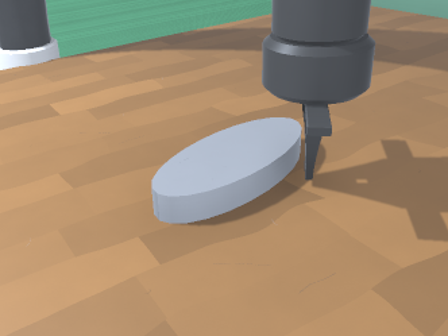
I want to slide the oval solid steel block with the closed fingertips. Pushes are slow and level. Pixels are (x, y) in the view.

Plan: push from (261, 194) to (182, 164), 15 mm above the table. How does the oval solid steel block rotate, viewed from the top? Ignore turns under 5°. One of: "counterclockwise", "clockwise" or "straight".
clockwise
